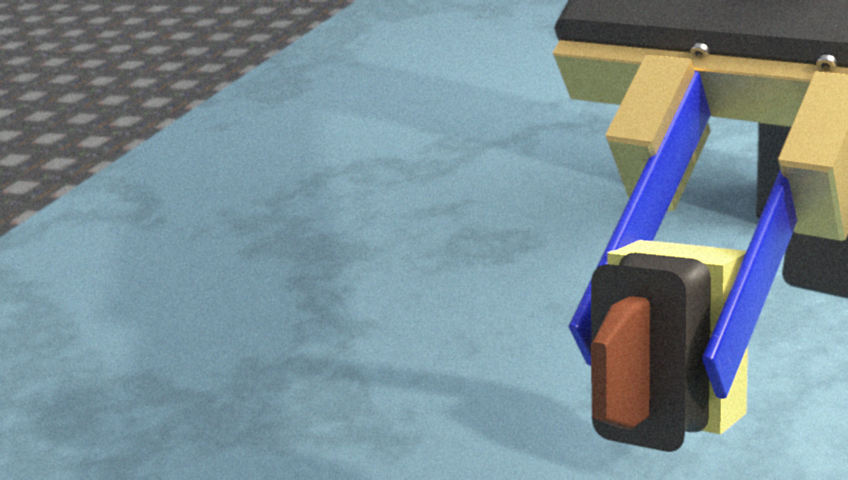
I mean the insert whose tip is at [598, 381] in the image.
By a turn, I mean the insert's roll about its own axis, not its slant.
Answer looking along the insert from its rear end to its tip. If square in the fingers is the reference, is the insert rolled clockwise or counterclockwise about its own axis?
clockwise
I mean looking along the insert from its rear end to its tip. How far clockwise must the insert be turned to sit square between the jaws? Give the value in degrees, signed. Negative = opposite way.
-5
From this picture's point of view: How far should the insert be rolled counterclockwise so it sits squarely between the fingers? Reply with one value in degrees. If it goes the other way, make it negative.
-5
